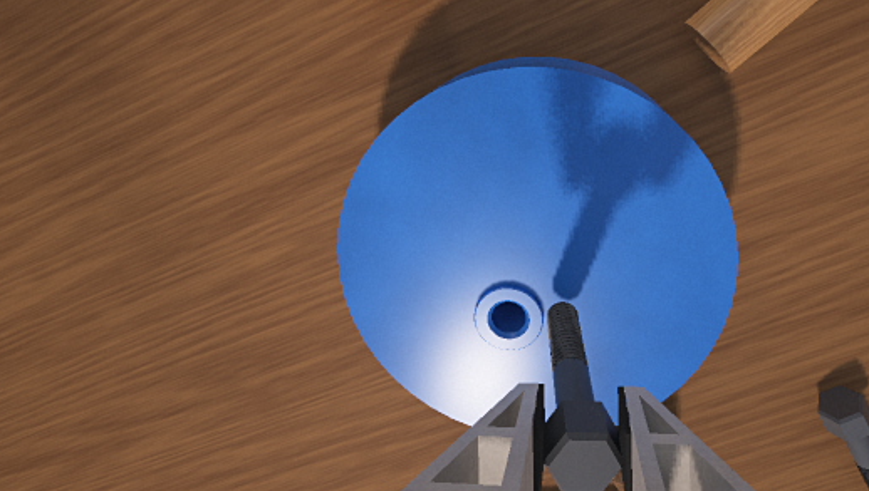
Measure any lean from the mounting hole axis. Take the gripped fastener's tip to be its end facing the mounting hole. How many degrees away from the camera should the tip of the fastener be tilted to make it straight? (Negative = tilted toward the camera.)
2°
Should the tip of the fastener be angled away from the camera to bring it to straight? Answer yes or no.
yes
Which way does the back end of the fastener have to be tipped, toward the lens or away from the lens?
Toward the lens
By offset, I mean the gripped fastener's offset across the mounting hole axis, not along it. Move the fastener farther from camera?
Yes
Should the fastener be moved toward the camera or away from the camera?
away from the camera
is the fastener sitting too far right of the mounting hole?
yes
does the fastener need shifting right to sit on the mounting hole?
no
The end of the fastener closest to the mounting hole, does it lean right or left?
It leans left.
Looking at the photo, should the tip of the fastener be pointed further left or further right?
It should be pointed further right.
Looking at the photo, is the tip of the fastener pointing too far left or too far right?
It's pointing too far left.
